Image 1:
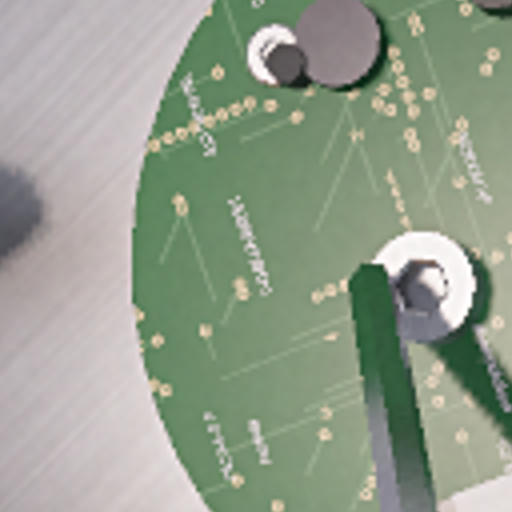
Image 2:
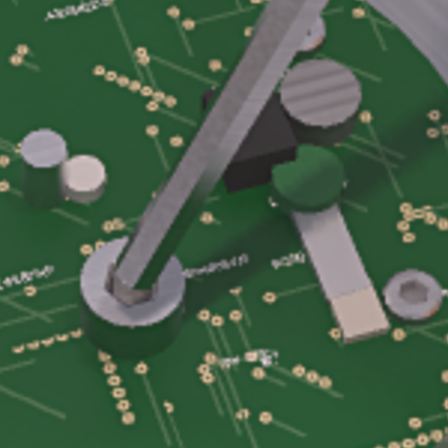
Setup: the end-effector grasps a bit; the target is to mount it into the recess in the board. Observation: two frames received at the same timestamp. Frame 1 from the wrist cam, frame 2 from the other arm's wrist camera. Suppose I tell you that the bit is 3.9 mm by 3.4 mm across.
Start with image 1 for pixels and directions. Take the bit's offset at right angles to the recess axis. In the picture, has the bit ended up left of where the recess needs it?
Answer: Yes
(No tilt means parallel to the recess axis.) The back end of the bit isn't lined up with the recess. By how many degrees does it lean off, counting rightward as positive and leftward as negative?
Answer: +14.9°
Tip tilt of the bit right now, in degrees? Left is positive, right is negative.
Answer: +14.9°
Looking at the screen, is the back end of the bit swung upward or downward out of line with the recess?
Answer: downward
